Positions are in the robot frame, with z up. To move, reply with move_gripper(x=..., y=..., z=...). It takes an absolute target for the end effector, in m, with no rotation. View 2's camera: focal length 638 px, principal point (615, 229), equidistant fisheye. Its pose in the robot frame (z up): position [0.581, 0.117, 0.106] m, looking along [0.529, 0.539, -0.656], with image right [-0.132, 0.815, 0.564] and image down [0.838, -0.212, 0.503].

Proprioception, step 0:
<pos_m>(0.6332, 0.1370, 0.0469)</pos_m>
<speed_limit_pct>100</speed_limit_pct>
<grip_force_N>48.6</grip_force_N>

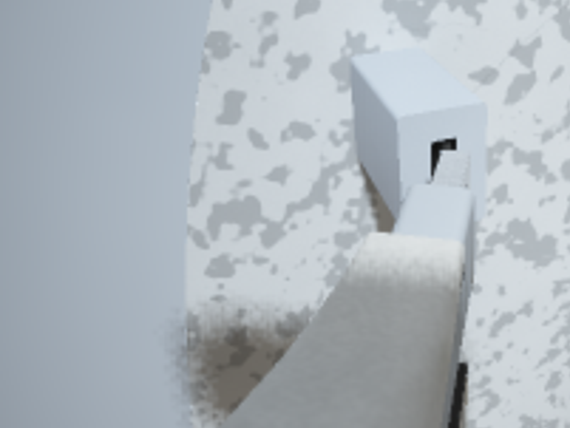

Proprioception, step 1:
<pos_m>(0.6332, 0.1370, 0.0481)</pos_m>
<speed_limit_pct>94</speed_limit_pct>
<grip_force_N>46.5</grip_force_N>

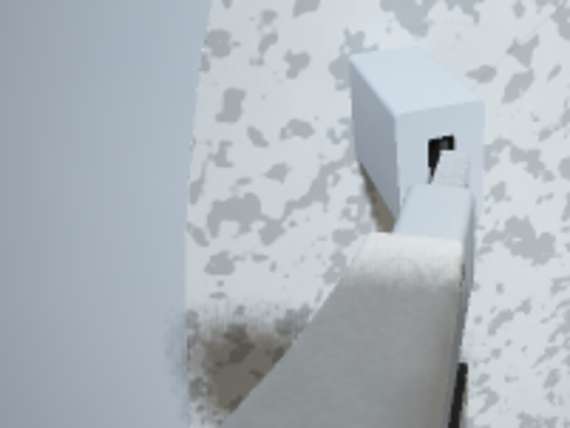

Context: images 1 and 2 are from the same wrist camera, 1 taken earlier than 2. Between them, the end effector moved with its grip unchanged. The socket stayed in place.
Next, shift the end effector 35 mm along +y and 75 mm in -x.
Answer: move_gripper(x=0.5582, y=0.1720, z=0.0481)
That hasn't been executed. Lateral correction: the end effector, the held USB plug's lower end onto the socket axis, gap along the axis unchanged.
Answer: move_gripper(x=0.6375, y=0.1393, z=0.0481)
